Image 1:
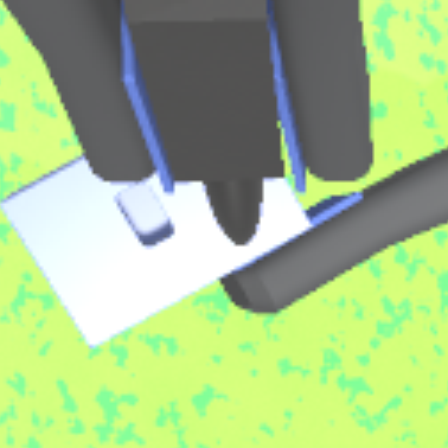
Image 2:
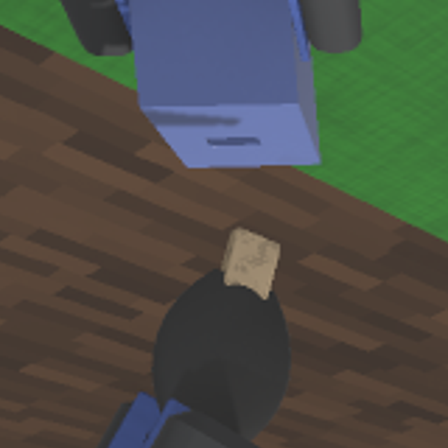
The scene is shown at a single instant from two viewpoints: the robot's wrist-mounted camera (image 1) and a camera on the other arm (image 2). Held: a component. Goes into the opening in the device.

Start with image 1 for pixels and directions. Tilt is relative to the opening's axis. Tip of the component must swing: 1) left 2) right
1
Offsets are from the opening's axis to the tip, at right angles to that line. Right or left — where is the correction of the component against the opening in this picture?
Left
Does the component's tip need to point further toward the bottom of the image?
No
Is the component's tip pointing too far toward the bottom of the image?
Yes
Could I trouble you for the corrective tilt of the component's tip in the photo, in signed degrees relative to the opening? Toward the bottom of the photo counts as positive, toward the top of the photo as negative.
-19.7°
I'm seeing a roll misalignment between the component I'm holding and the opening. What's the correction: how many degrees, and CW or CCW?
24.4° CCW
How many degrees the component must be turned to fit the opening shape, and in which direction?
24.4° counterclockwise
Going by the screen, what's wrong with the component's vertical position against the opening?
It's high
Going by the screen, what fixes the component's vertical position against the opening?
Bring it lower
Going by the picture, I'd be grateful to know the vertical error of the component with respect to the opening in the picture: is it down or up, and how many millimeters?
Up, 1.6 mm
